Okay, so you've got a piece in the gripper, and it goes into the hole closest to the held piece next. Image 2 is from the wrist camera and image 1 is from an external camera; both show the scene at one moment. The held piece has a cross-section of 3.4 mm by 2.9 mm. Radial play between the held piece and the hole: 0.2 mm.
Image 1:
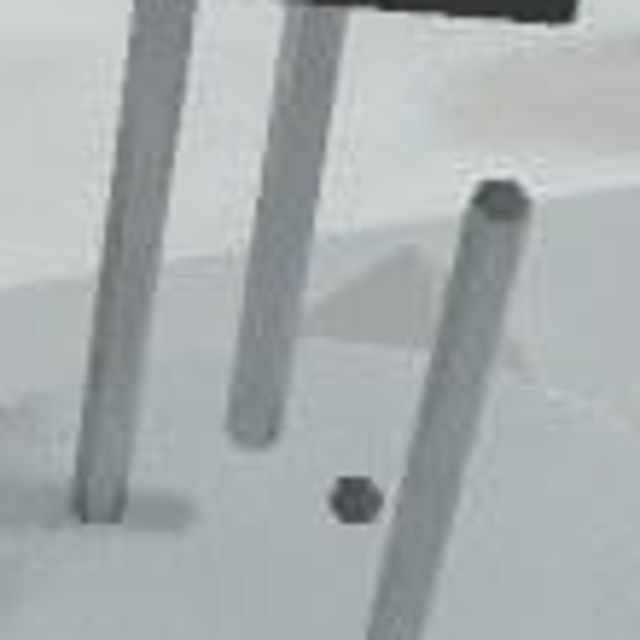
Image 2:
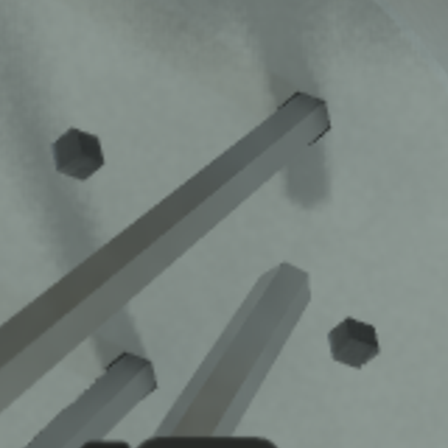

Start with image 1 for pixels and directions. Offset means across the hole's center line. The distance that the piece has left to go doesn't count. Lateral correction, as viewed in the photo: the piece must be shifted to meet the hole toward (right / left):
Right

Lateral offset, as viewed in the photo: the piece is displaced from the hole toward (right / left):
Left

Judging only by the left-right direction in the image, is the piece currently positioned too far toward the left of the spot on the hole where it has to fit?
Yes

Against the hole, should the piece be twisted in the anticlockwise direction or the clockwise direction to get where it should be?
anticlockwise

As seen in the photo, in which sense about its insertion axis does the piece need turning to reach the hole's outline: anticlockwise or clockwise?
anticlockwise

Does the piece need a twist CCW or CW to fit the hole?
It needs a 9.0° twist CCW.

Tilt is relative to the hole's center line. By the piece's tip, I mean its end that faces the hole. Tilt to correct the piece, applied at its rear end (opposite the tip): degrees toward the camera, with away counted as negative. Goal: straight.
6.5°

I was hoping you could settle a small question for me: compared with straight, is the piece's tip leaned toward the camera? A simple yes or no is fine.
Yes
